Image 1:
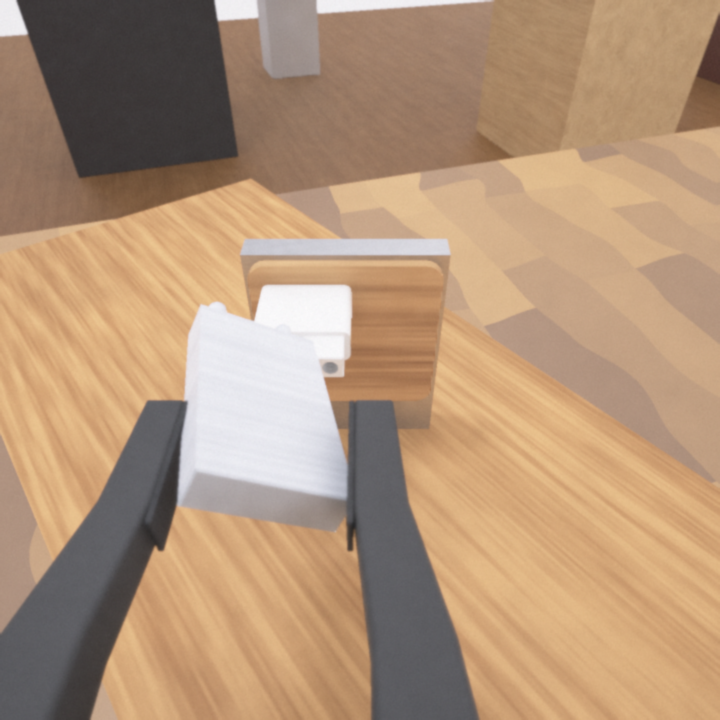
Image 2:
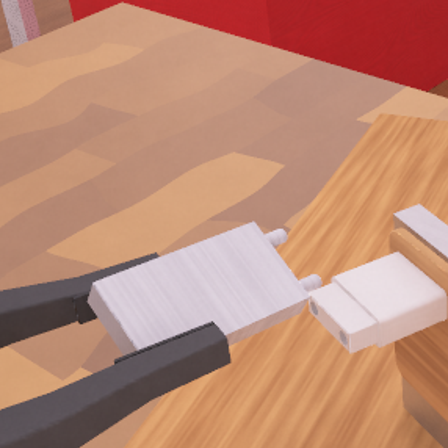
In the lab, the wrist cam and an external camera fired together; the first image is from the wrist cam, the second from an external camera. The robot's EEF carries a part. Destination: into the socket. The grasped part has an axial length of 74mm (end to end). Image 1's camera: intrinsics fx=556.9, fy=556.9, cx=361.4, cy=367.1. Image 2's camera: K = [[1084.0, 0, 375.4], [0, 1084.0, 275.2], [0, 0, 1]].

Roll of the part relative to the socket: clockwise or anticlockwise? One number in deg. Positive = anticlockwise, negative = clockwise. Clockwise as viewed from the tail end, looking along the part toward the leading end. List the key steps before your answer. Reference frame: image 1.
Across its leading end, its midline runs from [208, 306] to [289, 332]
Matched to the socket, that would run from [207, 325] to [293, 314]
So it's rolled about 29° clockwise
Answer: -29
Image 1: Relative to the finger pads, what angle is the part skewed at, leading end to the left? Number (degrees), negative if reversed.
12
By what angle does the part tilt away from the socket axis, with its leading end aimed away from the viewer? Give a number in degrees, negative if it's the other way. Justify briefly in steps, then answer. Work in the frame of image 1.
If it were straight, the part would be seen about 39° from end-on
It's seen about 30° from end-on
Its tail end leans 39 - 30 = 9° toward the viewer, so its leading end points away from the viewer
Answer: 9
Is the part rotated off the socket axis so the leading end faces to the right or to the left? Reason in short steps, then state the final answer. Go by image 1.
Leading end at [250, 319]
50 mm back along its center line: [262, 425]
If it were straight, that would be at [220, 447]
The difference has a component of 38.8 px to the right
At about 4.3 px/mm, that's 38.8 / 4.3 = 9.0 mm
Its tail end leans asin(9.0 / 50) = 10° that way, so its leading end points to the left
Answer: Left
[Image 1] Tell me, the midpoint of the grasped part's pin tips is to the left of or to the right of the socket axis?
Left
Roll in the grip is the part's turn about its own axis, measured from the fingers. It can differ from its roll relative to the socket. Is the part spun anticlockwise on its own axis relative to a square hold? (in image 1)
No
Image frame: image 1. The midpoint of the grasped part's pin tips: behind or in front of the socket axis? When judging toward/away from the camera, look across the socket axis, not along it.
In front
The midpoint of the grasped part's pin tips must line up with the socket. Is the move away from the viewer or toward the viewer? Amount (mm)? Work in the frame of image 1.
18.2 mm away
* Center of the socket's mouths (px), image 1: [298, 367]
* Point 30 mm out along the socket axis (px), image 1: [290, 436]
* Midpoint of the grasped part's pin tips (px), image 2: [300, 257]
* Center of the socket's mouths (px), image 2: [328, 322]
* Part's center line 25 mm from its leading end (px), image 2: [244, 281]
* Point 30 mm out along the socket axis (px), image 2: [252, 353]
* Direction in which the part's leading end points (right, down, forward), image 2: [0.72, -0.33, 0.61]
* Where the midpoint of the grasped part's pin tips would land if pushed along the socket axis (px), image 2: [305, 255]
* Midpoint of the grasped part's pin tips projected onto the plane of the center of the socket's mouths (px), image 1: [251, 315]
